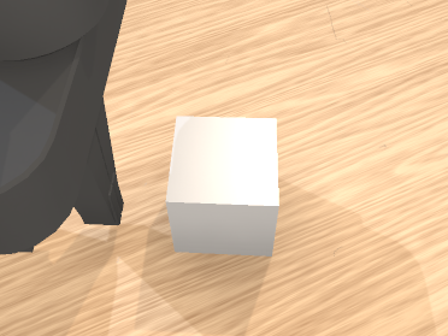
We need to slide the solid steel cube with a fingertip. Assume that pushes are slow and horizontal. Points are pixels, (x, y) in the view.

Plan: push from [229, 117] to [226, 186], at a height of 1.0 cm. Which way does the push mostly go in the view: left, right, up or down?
down

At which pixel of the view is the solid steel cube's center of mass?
[224, 186]

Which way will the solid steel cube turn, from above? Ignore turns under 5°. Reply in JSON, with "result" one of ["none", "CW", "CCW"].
{"result": "none"}
